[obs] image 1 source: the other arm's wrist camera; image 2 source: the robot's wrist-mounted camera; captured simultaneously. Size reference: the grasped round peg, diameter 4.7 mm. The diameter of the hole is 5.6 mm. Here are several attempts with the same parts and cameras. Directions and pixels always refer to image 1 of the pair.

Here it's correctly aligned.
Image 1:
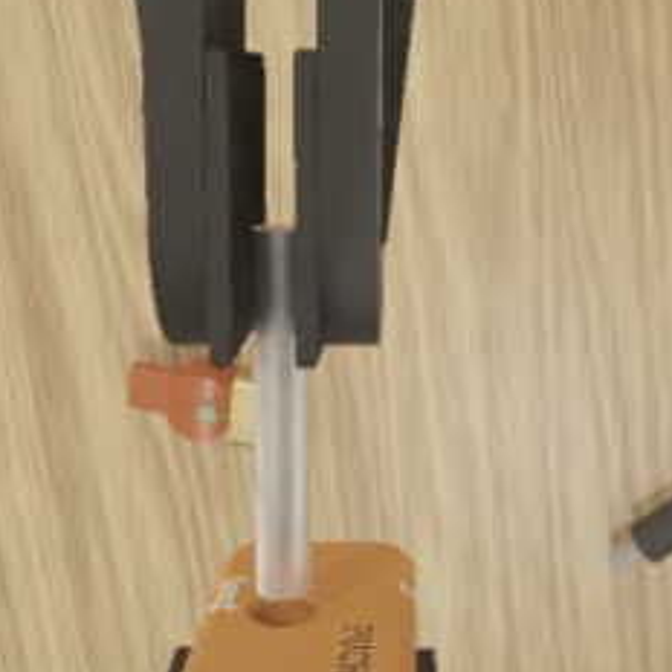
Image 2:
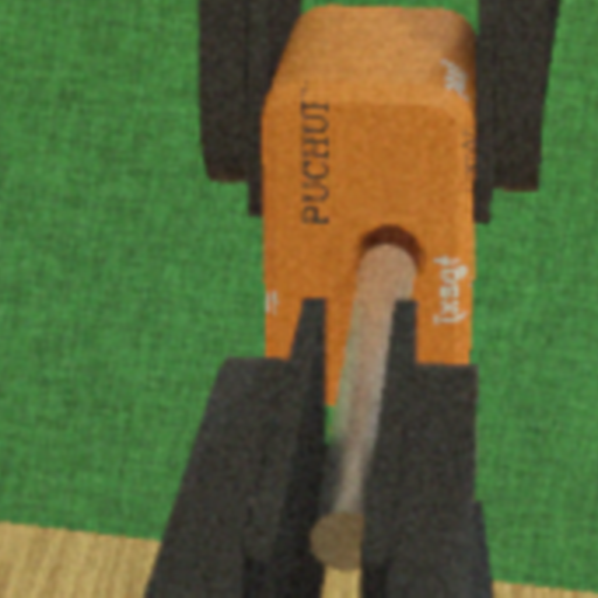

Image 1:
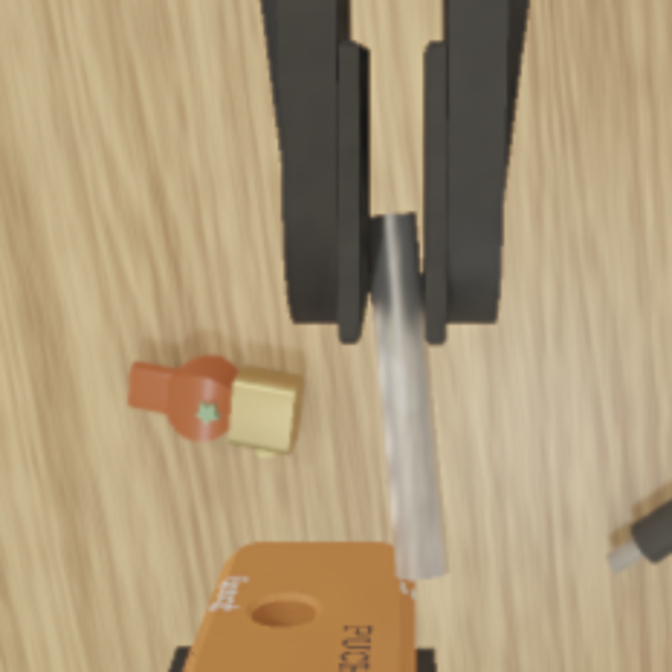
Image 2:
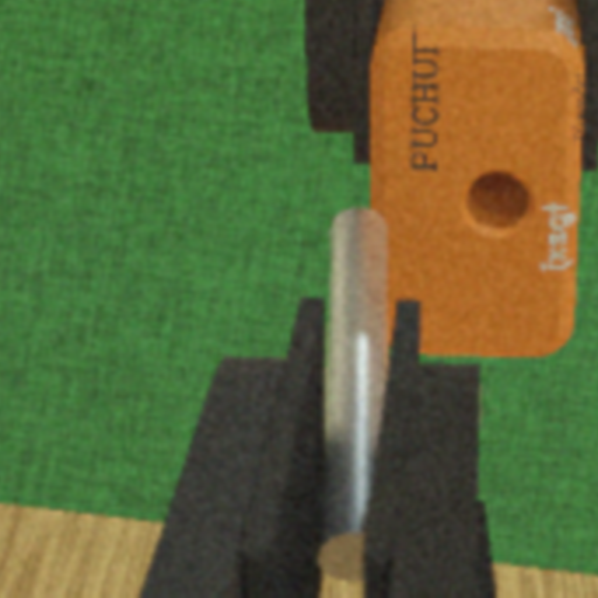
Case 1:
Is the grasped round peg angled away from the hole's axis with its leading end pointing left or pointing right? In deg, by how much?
right, 5°

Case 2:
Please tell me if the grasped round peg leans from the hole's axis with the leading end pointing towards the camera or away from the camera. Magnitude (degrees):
towards, 11°

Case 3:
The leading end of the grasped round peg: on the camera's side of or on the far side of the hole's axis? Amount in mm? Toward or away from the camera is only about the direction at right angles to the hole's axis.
far side, 1 mm

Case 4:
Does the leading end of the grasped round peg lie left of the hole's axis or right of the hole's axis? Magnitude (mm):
right, 12 mm

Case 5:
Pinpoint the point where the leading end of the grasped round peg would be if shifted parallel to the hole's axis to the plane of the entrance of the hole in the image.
[422, 604]

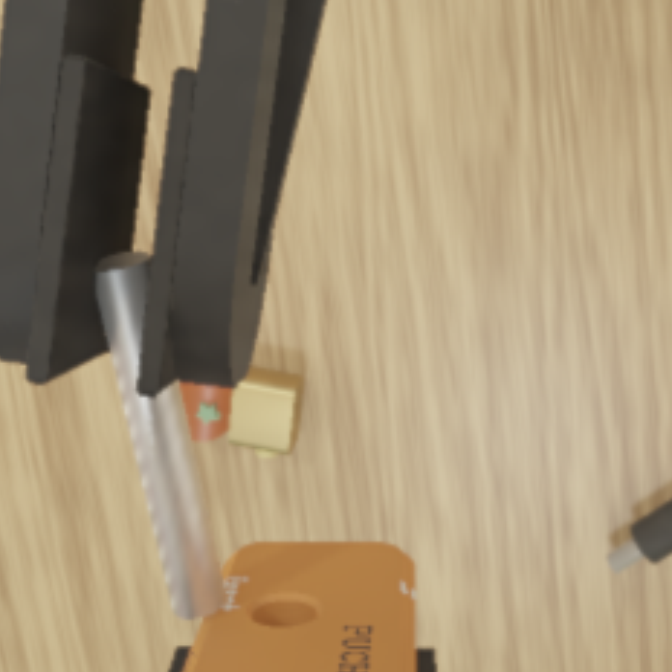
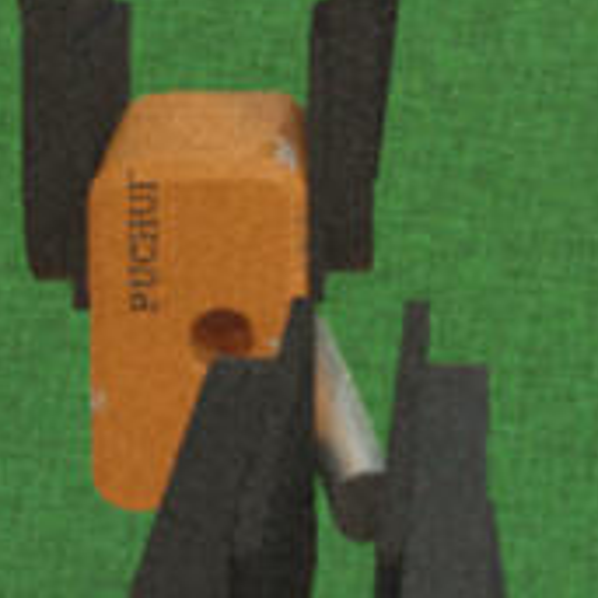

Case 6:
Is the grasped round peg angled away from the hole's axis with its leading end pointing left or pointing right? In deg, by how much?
right, 10°

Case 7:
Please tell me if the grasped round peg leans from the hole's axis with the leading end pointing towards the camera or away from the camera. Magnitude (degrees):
away, 8°

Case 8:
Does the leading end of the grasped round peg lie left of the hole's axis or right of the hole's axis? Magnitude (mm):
left, 7 mm

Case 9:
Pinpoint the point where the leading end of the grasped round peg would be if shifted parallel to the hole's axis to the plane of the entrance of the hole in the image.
[200, 610]

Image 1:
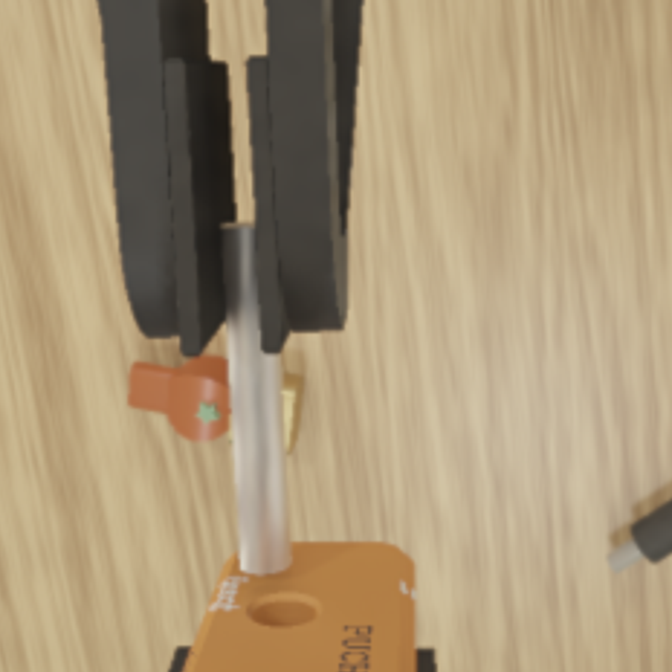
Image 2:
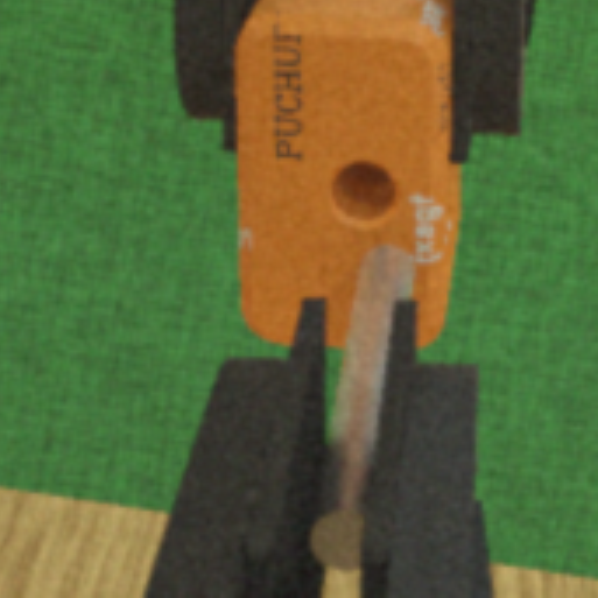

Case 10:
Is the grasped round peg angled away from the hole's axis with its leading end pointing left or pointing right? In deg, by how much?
right, 2°

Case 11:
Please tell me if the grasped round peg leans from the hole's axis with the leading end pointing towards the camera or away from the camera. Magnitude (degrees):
0°

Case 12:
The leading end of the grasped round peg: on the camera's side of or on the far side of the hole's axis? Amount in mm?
far side, 7 mm

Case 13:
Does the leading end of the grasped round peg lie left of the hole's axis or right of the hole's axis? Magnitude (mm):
left, 2 mm

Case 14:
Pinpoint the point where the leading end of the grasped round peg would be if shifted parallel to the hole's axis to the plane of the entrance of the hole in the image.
[266, 578]

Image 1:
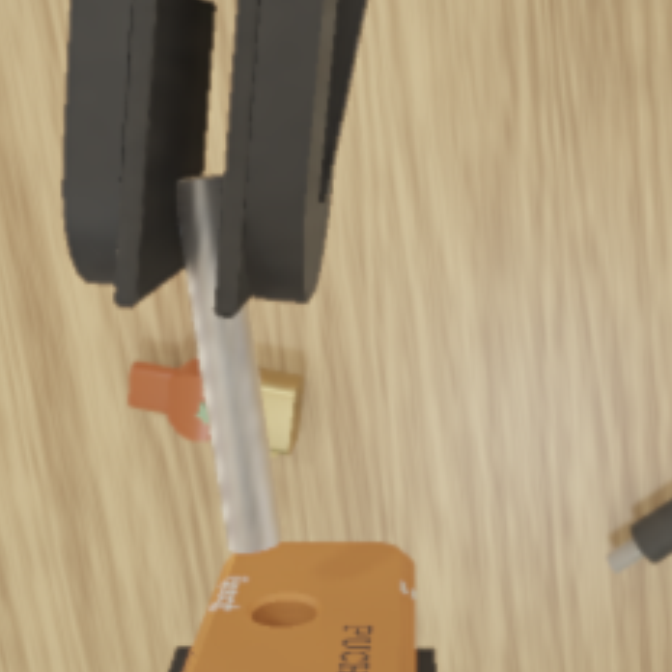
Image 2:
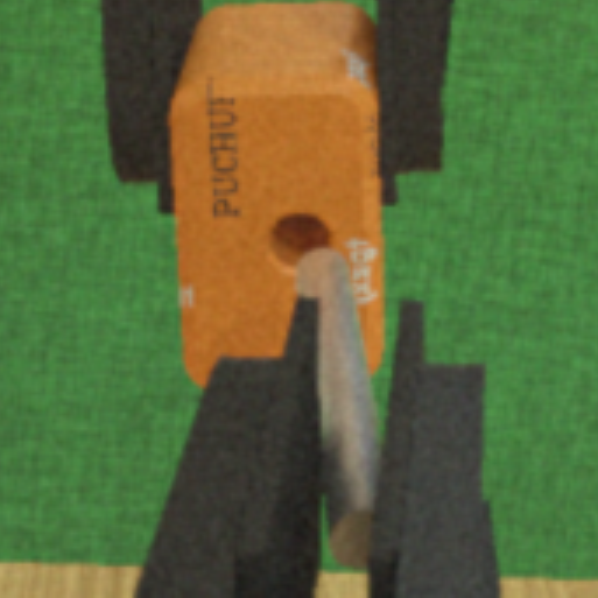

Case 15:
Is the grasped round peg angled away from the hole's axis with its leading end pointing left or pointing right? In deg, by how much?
right, 8°

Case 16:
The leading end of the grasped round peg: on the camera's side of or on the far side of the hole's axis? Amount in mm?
camera's side, 1 mm

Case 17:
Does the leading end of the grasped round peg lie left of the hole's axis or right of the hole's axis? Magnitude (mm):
left, 2 mm

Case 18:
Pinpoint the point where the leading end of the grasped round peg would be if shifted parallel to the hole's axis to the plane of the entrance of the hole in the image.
[256, 614]
